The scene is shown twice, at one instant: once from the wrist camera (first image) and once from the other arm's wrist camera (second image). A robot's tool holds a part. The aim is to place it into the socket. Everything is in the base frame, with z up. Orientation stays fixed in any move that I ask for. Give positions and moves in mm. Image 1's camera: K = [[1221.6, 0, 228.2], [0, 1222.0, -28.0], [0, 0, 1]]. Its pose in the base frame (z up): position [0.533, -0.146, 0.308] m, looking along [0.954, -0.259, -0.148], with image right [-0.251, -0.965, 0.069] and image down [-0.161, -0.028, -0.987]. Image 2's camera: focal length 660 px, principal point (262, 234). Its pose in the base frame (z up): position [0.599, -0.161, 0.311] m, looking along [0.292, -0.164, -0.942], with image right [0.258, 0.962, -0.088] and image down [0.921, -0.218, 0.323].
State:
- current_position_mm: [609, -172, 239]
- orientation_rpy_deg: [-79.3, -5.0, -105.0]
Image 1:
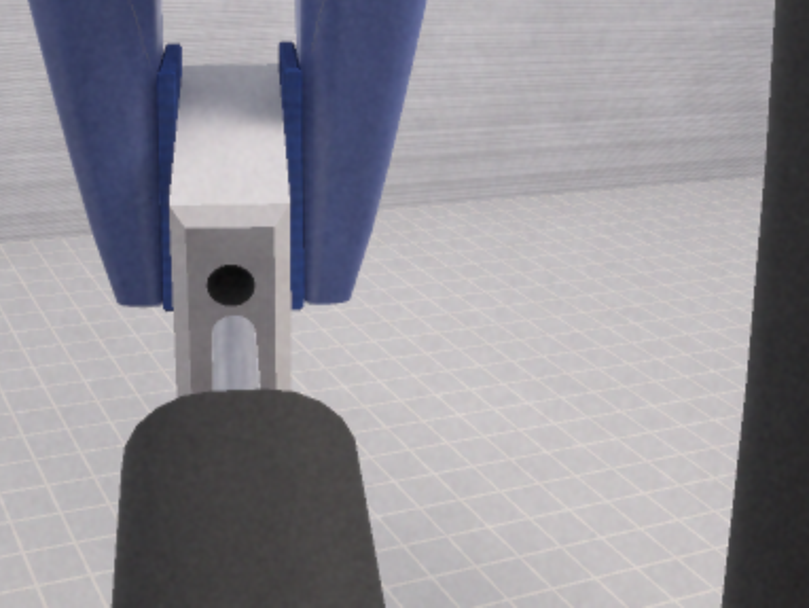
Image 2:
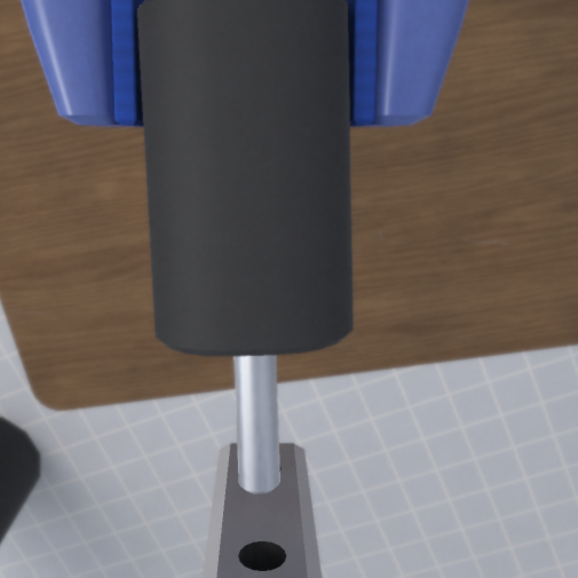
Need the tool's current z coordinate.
239

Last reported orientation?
[-79.3, -5.0, -105.0]

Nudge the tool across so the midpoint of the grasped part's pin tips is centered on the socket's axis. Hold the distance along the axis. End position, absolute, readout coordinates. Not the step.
[609, -172, 239]
